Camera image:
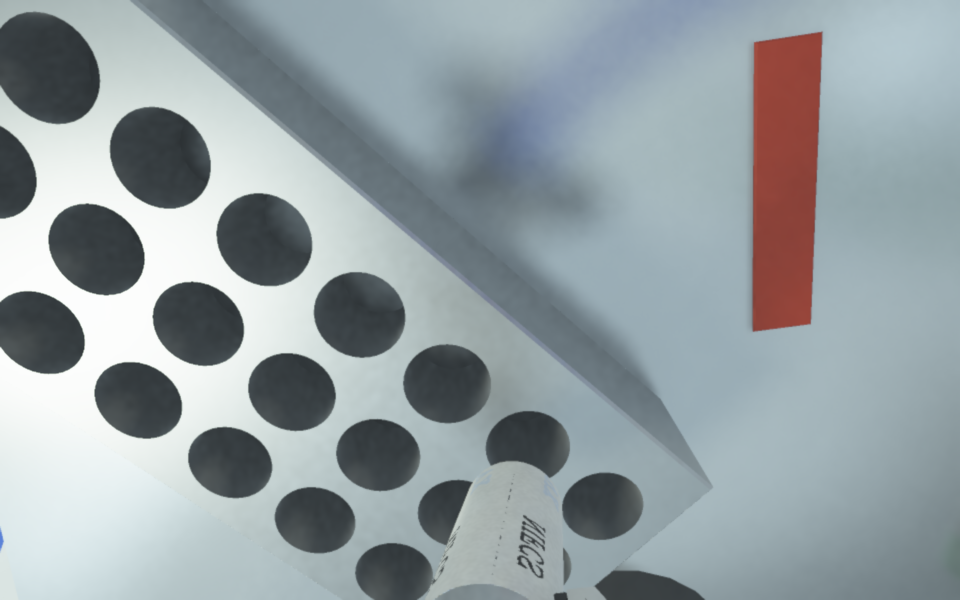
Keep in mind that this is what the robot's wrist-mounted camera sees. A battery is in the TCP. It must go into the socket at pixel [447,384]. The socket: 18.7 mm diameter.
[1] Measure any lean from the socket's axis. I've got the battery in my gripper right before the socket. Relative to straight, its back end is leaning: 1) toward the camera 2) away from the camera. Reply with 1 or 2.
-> 1
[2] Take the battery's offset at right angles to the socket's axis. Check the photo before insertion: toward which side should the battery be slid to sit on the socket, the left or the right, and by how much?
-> The left, 13.5 mm
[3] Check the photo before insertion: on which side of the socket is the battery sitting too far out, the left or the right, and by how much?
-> The right, 13.5 mm
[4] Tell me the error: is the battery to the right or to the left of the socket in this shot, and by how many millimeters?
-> To the right, 13.5 millimeters
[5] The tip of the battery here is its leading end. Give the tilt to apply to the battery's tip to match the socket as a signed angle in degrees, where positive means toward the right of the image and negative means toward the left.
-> -8°
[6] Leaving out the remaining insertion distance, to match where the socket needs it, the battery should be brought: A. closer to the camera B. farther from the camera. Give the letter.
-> A
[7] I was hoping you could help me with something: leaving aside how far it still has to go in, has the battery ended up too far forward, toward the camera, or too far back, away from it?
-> back
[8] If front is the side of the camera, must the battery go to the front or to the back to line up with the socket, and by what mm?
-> To the front, 16.2 mm.
